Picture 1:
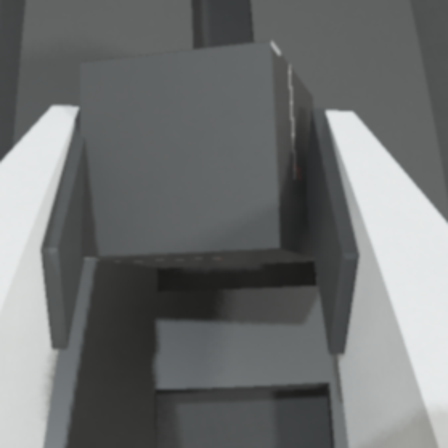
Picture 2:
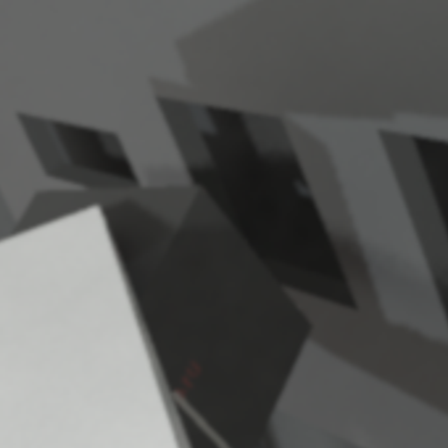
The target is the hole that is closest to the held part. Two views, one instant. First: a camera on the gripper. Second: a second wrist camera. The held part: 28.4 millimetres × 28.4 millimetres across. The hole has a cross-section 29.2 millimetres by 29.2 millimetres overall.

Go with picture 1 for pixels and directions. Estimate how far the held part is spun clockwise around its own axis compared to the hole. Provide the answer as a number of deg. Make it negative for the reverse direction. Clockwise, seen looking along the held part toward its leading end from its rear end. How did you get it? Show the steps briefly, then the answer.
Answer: Across its leading end, its midline runs from x=234, y=104 to x=239, y=264
Matched to the hole, that would run from x=230, y=104 to x=243, y=264
So it's rolled about 3° clockwise
Final answer: +3
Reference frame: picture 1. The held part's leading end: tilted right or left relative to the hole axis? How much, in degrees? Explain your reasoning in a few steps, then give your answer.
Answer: Leading end at x=236, y=183
30 mm back along its center line: x=185, y=156
If it were straight, that would be at x=245, y=92
The difference has a component of 53.4 px left
At about 6.97 px/mm, that's 53.4 / 6.97 = 7.7 mm
Its rear end leans asin(7.7 / 30) = 15° that way, so its leading end points right
Final answer: 15° right
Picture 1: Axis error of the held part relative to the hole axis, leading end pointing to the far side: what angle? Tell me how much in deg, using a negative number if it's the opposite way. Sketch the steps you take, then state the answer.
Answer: Leading end at x=236, y=183
30 mm back along its center line: x=185, y=156
If it were straight, that would be at x=245, y=92
The difference has a component of 59.6 px to the near side
At about 6.04 px/mm, that's 59.6 / 6.04 = 9.9 mm
Its rear end leans asin(9.9 / 30) = 19° that way, so its leading end points to the far side
Final answer: +19
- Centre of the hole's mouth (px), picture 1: x=233, y=216
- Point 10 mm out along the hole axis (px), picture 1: x=235, y=193
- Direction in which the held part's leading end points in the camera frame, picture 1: [0.28, 0.20, 0.94]
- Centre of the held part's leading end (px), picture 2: x=174, y=257
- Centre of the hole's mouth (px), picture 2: x=254, y=200
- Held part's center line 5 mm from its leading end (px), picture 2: x=158, y=288
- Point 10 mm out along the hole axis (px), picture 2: x=198, y=240
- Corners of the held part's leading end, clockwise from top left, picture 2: x=37, y=189, x=201, y=184, x=313, y=325, x=152, y=317
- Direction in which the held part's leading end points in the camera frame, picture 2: [0.44, -0.78, 0.44]
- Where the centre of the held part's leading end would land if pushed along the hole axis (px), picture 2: x=253, y=200
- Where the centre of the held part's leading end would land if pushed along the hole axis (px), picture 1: x=233, y=215
